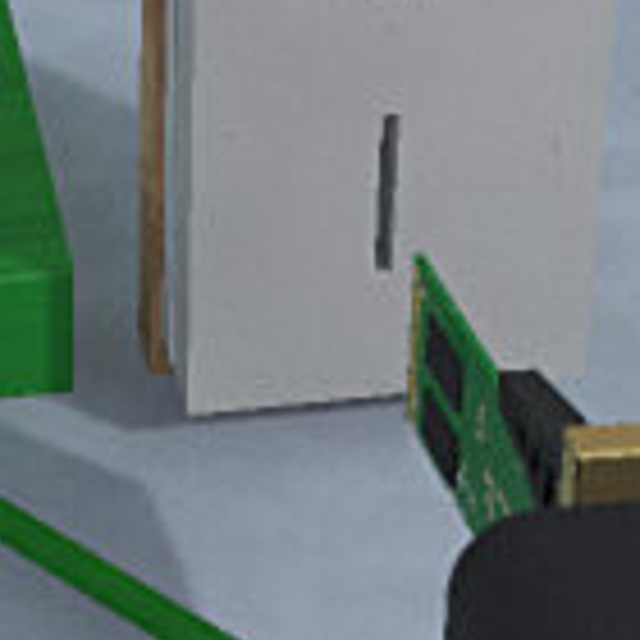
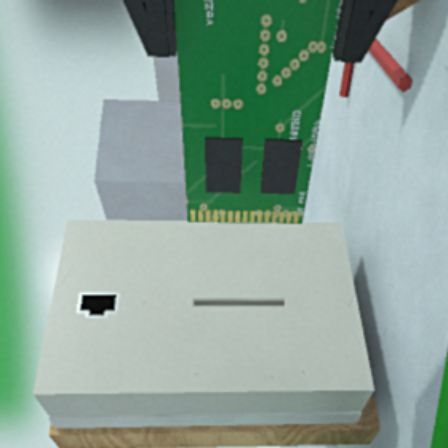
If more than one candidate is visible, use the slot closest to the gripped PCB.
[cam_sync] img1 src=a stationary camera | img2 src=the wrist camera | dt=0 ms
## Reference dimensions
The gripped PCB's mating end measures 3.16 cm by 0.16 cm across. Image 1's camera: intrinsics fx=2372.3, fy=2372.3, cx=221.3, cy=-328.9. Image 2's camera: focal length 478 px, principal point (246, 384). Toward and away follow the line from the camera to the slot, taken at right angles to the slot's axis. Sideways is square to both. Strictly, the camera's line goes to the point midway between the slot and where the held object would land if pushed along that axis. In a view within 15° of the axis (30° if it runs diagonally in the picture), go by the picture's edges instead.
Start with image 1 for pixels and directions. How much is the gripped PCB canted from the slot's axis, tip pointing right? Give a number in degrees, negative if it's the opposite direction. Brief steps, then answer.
Tip at (413, 335)
30 mm back along its center line: (480, 446)
If it were straight, that would be at (464, 447)
The difference has a component of 15.3 px right
At about 6.47 px/mm, that's 15.3 / 6.47 = 2.4 mm
Its back end leans asin(2.4 / 30) = 5° that way, so its tip points left
=> -5
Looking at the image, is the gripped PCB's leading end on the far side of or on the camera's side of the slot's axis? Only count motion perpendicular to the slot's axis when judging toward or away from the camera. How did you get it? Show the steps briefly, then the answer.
Image 1: tip at (413, 335), slot at (386, 196)
Image 2: tip at (245, 221), slot at (239, 302)
Let g be the gap along the axis, d the offset away from image 1's camera, and s the offset to the right in image 1
s ≈ -5.8 mm
In image 1 it looks 22.1 mm out along the axis: 0.57 g + 0.82 d + 0.01 s = 22.1
In image 2 it looks 0.2 mm across the axis (right is positive): 0.88 d - 0.48 s = 0.2
Solving: g = 43.1 mm, d = -2.9 mm
=> Camera's side
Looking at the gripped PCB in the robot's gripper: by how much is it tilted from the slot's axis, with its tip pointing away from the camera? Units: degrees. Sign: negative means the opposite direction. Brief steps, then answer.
Tip at (413, 335)
30 mm back along its center line: (480, 446)
If it were straight, that would be at (464, 447)
The difference has a component of 6.0 px away from the camera
At about 5.19 px/mm, that's 6.0 / 5.19 = 1.2 mm
Its back end leans asin(1.2 / 30) = 2° that way, so its tip points towards the camera
=> -2
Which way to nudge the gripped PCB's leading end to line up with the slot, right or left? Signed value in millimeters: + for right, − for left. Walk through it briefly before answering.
Tip at (413, 335), slot at (386, 196)
Gap along the axis ≈ 43.3 mm
Pushed straight in, it lands at (352, 197)
Its miss has a component of 31.5 px left
Scale that way ≈ 5.45 px/mm
Offset = 31.5 / 5.45 = 5.8 mm
=> 5.8
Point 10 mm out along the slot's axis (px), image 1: (400, 225)
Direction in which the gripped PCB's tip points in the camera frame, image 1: [-0.27, -0.32, 0.91]
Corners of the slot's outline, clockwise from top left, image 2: (194, 299), (284, 299), (285, 305), (194, 305)
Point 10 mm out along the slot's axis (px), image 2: (240, 284)
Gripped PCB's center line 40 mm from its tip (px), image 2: (254, 58)
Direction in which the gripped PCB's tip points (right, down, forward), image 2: [-0.05, 0.56, 0.83]
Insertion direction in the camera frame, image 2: [-0.05, 0.49, 0.87]
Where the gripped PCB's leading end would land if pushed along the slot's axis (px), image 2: (239, 317)
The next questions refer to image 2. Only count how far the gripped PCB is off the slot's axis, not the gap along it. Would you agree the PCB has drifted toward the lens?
Yes
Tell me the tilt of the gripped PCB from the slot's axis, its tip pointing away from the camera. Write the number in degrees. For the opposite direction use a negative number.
-5
